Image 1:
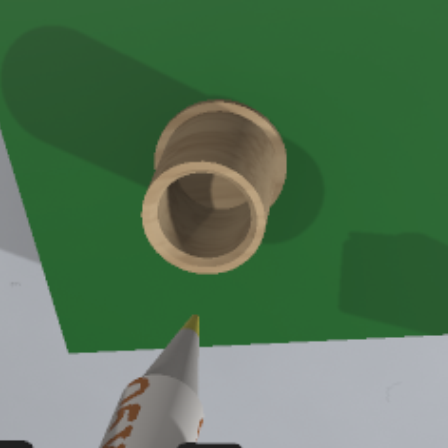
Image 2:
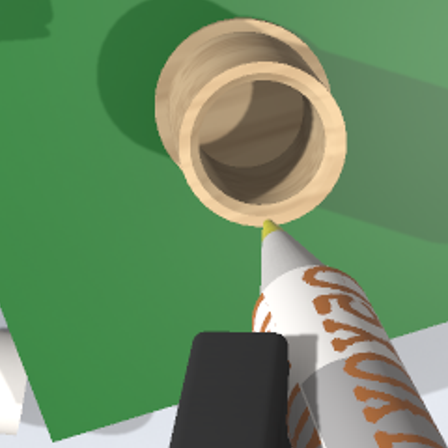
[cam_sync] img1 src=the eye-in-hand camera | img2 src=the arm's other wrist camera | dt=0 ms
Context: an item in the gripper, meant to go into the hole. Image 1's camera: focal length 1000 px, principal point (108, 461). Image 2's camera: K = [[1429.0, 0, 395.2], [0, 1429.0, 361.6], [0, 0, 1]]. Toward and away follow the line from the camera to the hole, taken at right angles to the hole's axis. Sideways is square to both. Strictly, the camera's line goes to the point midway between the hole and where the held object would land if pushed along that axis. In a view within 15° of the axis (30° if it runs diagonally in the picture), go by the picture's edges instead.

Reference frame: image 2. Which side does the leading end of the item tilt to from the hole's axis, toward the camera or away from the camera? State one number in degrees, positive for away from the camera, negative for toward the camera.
-4

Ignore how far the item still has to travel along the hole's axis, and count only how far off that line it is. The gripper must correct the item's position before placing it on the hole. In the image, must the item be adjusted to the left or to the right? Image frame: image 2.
To the right
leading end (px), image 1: (195, 317)
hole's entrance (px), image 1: (202, 220)
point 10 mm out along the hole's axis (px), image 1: (195, 244)
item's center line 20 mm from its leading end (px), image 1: (173, 376)
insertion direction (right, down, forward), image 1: [0.23, -0.67, 0.71]
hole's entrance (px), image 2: (263, 146)
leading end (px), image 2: (268, 223)
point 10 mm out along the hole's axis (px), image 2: (272, 163)
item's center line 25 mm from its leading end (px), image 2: (302, 301)
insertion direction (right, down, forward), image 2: [-0.22, -0.40, 0.89]
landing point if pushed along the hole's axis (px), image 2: (236, 151)
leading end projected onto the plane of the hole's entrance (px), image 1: (223, 219)

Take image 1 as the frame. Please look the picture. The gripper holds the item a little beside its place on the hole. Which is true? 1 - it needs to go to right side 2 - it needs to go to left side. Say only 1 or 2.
2

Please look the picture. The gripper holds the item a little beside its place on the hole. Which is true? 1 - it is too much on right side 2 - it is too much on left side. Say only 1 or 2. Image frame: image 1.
1
